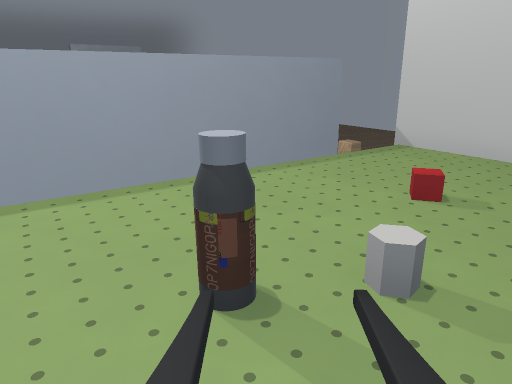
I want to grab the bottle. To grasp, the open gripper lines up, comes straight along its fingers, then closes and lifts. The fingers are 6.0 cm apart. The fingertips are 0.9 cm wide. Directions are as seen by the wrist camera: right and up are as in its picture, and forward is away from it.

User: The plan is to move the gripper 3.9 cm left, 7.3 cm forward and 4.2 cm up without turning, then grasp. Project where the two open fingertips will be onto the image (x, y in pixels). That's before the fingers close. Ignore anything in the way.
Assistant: (166, 197) and (261, 197)

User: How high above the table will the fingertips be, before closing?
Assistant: 6.8 cm

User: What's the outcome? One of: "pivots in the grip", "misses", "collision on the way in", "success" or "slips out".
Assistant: success
